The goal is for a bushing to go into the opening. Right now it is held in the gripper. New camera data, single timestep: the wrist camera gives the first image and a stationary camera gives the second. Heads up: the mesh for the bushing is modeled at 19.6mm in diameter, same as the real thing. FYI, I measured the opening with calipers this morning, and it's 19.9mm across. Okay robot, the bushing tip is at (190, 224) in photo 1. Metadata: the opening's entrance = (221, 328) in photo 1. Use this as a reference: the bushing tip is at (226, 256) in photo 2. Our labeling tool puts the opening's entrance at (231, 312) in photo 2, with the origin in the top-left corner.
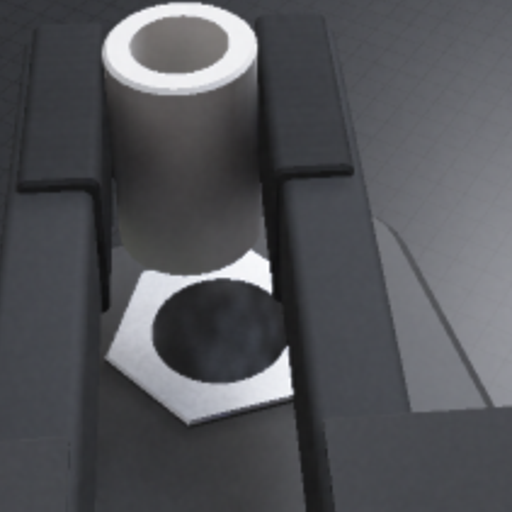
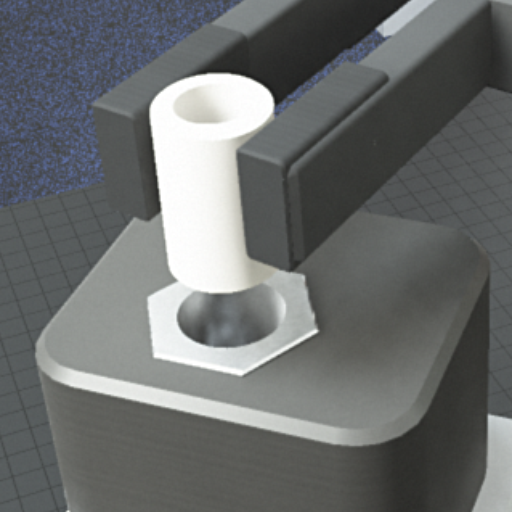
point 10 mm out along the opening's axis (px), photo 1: (219, 277)
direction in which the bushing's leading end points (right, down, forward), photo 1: [0.01, 0.84, 0.54]
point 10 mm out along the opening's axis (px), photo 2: (226, 268)
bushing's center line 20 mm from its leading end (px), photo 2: (217, 159)
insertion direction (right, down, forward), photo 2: [0.04, 0.82, 0.57]
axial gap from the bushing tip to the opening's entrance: 17 mm
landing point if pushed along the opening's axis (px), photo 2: (235, 331)
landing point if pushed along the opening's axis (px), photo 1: (194, 309)
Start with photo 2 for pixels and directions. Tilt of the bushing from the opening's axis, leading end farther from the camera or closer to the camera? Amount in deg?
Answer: 1° farther
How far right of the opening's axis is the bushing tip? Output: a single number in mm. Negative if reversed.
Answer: 0
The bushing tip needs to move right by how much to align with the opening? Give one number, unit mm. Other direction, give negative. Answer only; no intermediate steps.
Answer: 0
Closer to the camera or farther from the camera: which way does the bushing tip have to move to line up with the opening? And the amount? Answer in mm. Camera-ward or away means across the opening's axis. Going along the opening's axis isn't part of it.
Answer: 5 mm farther
